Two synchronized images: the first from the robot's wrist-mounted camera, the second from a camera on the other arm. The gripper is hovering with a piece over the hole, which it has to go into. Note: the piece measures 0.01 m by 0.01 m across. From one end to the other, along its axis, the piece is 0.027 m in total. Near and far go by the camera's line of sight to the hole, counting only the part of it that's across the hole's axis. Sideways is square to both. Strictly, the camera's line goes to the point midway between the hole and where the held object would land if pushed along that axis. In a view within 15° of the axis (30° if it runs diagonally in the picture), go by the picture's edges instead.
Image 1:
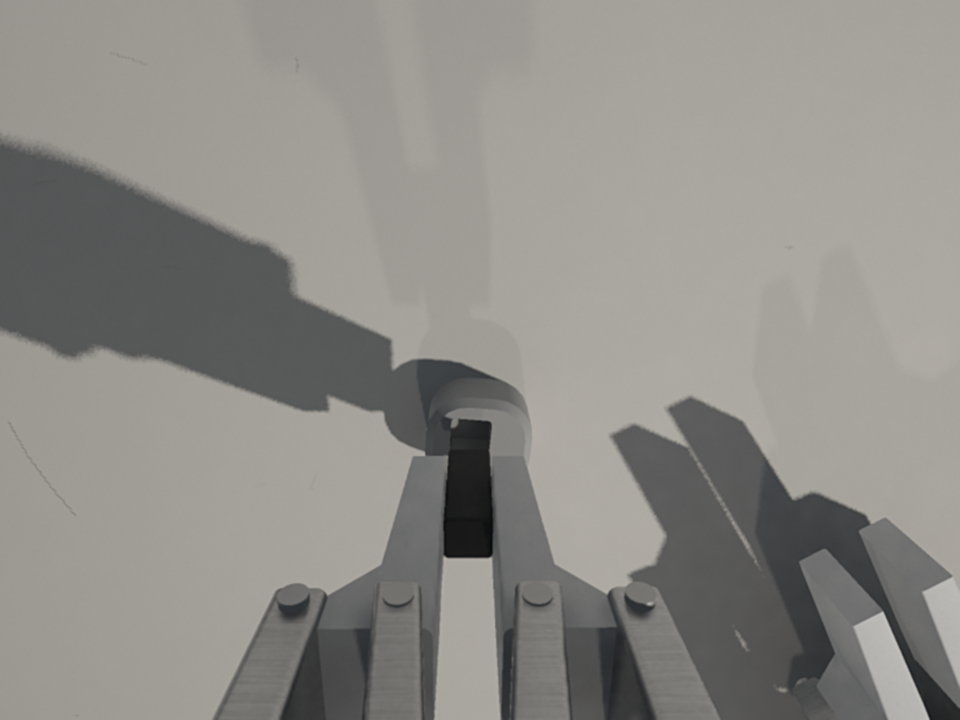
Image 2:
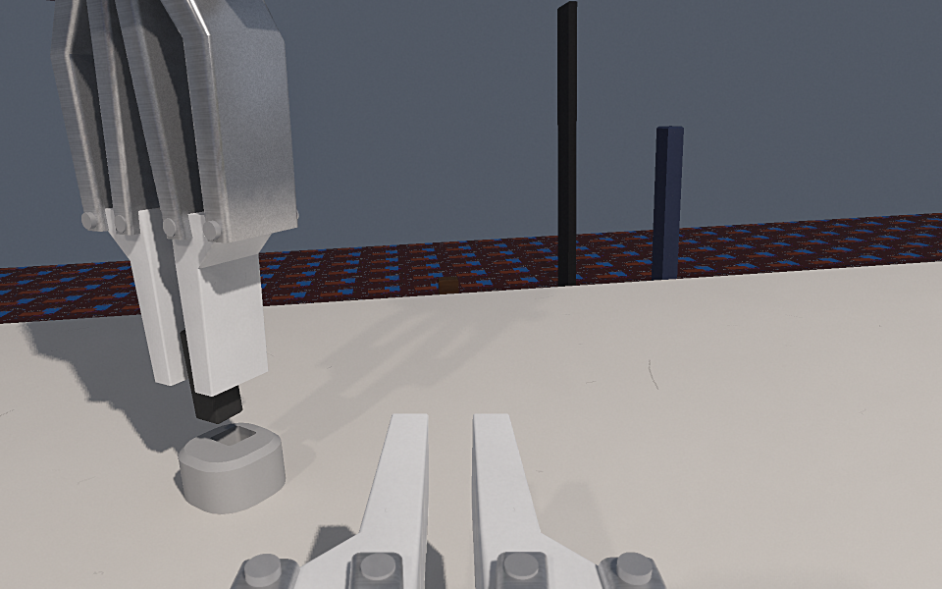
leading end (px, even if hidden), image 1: x=469, y=466
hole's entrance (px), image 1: x=470, y=437
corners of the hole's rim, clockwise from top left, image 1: x=451, y=418, x=492, y=421, x=488, y=457, x=448, y=454
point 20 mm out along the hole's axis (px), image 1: x=470, y=479
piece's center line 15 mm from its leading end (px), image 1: x=468, y=503
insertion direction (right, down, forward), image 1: [-0.02, -0.33, 0.94]
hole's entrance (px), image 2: x=233, y=435
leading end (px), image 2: x=220, y=415
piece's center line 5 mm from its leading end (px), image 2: x=217, y=399
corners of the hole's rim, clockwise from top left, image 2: x=208, y=438, x=236, y=425, x=258, y=432, x=229, y=446
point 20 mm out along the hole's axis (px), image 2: x=224, y=373
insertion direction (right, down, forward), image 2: [0.04, 0.96, 0.27]
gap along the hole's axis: 8.1 mm
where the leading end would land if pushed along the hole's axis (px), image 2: x=223, y=439
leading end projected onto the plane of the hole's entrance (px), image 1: x=469, y=449
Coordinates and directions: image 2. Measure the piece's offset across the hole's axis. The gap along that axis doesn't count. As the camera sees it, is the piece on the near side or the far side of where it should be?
the near side
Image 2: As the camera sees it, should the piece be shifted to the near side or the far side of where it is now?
the far side
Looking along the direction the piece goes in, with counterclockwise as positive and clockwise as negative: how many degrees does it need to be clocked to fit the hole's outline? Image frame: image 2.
-4°
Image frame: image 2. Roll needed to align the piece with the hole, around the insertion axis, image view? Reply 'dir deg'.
cw 4
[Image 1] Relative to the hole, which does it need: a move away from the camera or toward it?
toward
